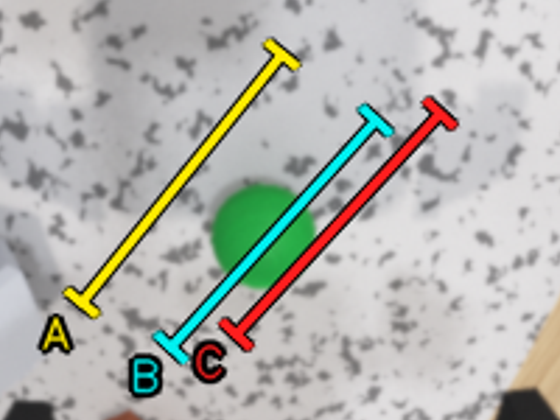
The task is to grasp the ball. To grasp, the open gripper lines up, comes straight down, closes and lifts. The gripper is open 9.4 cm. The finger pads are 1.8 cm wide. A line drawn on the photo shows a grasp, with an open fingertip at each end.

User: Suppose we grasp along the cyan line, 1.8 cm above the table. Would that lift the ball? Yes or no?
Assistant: Yes
